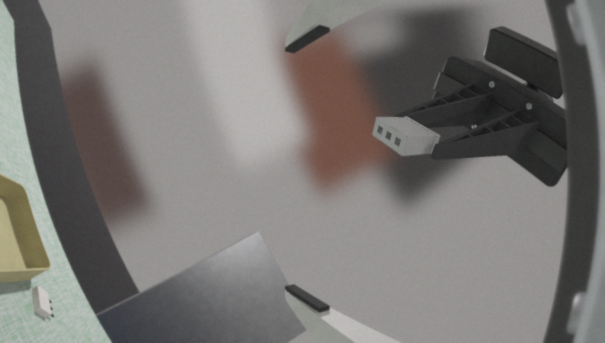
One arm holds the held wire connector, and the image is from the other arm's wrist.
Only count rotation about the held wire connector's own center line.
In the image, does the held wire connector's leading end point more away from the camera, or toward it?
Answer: toward

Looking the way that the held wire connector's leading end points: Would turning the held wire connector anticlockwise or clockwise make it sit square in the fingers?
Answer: anticlockwise

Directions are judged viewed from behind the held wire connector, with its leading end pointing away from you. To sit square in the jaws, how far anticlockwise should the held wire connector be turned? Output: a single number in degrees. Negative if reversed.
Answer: 7

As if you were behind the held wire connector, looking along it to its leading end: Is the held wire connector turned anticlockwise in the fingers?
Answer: no
